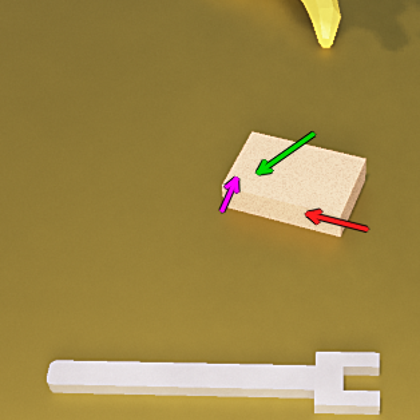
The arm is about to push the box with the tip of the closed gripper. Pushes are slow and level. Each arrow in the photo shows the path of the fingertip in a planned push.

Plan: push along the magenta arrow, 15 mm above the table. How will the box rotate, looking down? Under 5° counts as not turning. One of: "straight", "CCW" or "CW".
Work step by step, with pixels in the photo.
The push goes from (222, 210) to (236, 179).
In the photo, it goes mostly up.
The center of mass is at (295, 182).
The push's line passes left of the center of mass.
Pushing up, left of the center of mass, turns it clockwise.
Answer: CW
